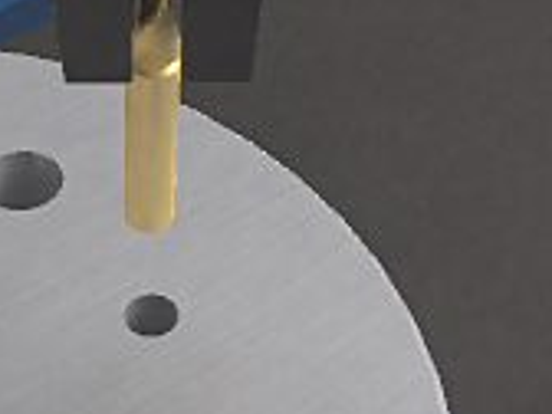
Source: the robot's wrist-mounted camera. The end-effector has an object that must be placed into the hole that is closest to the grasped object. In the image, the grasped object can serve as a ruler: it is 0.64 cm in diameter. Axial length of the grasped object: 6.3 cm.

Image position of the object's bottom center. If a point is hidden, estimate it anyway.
[148, 217]
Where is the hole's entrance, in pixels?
[151, 315]
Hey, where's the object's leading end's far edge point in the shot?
[148, 202]
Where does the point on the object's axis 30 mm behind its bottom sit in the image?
[153, 44]
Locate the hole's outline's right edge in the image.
[178, 314]
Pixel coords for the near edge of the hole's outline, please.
[151, 337]
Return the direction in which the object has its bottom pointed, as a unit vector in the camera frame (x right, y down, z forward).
[-0.04, 0.78, 0.63]
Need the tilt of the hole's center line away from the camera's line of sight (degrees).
38°
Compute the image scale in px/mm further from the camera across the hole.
5.6
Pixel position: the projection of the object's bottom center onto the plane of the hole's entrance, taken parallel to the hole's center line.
[150, 297]
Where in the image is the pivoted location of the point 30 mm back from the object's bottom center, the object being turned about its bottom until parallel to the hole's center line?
[145, 34]
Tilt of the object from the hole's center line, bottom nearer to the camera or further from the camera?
further
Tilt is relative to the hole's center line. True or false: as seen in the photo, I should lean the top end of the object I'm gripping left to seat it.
True
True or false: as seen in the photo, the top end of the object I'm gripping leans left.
False
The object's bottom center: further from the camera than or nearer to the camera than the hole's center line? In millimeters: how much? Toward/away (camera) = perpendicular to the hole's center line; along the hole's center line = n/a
further, 3.2 mm
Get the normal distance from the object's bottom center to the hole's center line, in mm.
3.2 mm
